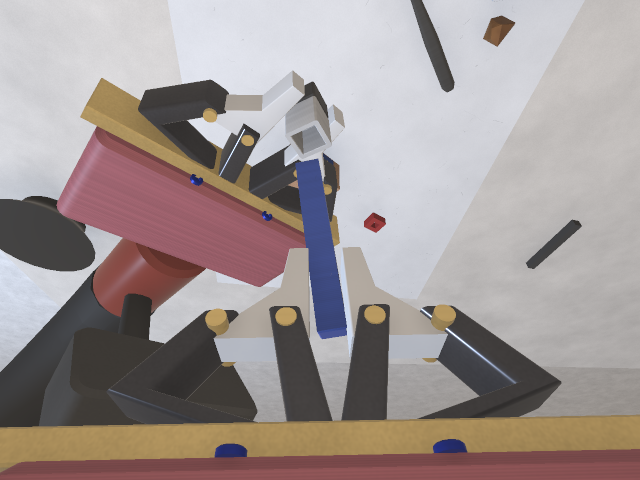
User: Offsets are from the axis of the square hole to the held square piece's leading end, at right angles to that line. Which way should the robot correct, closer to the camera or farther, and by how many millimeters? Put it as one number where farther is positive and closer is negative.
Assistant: -5 mm

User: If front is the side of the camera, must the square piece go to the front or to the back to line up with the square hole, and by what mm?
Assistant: To the front, 5 mm.

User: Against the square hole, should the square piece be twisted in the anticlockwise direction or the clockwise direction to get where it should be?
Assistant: anticlockwise

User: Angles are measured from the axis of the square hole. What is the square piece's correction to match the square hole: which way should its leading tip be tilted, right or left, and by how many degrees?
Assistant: Right, 3.9 degrees

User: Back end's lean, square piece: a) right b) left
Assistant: a

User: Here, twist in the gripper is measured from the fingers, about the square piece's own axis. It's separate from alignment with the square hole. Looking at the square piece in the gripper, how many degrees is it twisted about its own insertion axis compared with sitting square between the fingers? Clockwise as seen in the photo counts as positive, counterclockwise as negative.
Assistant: -8.6°

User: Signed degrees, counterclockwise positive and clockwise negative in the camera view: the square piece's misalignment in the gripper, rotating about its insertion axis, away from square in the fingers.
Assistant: 8.6°

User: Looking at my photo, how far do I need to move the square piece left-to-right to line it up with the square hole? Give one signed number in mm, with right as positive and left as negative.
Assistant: +1 mm

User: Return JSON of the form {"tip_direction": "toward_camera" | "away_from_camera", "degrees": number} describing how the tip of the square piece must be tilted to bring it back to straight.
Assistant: {"tip_direction": "away_from_camera", "degrees": 7.2}

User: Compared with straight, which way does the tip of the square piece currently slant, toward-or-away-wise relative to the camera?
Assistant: Toward the camera

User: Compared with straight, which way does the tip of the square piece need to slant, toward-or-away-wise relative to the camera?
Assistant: Away from the camera
